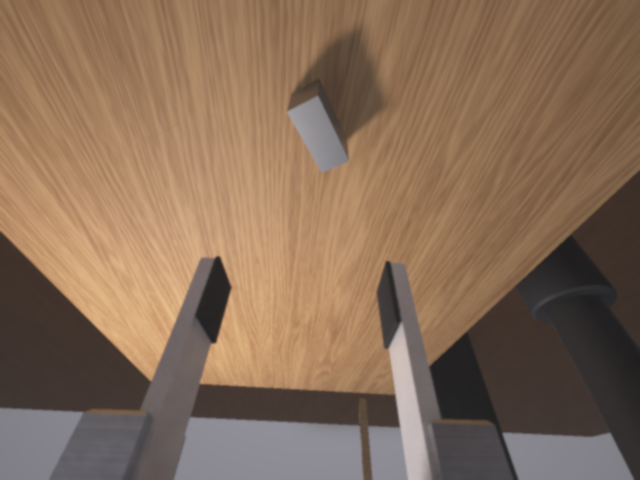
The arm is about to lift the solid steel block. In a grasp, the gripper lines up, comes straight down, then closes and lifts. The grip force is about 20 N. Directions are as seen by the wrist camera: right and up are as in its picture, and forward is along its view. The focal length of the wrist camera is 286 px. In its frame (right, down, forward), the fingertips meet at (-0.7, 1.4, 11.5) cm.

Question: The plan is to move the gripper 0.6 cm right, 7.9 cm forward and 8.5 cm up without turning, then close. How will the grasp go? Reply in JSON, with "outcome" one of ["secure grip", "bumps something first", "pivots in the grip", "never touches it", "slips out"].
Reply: {"outcome": "secure grip"}

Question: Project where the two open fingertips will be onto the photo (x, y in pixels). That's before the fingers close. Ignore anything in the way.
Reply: (273, 134) and (364, 136)

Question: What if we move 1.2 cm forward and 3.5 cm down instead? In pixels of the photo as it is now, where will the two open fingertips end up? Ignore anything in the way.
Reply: (235, 347) and (374, 351)

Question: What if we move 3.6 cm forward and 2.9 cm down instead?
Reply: (249, 319) and (366, 322)
